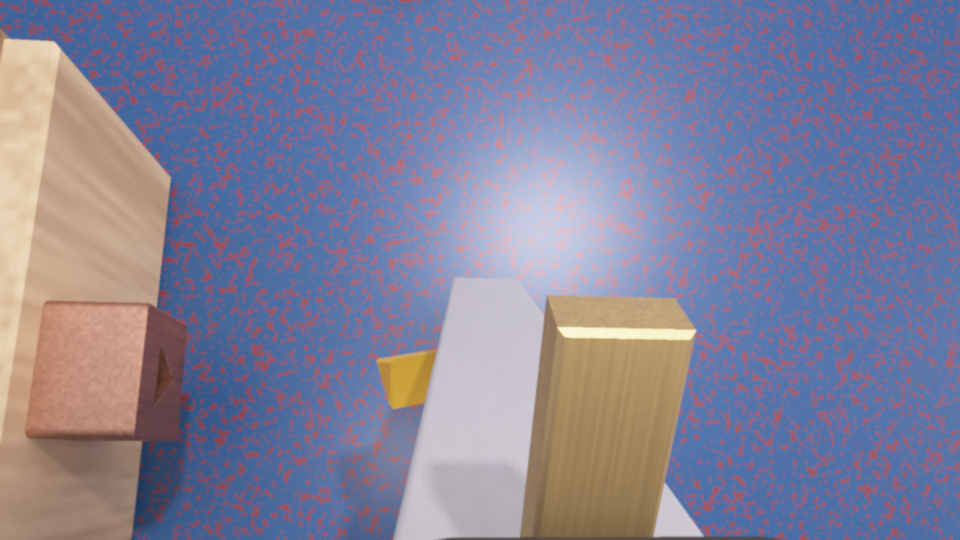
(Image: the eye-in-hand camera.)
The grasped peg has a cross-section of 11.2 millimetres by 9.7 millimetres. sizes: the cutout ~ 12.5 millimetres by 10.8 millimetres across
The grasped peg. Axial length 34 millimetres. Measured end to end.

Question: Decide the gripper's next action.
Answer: Tilt the grasped peg's tail end 10 degrees toward the bottom of the picture and 19 degrees to the near side, pivoting on its tip. Roll it 38 degrees clockwise, as seen from its tail end. Shift the grasped peg 0.6 mm toward the bottom of the picture and 11.9 mm to the far side. Then push it straight in.
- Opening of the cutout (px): (163, 376)
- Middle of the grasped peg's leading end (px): (385, 376)
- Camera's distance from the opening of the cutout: 16.8 cm
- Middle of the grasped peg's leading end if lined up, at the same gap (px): (387, 379)
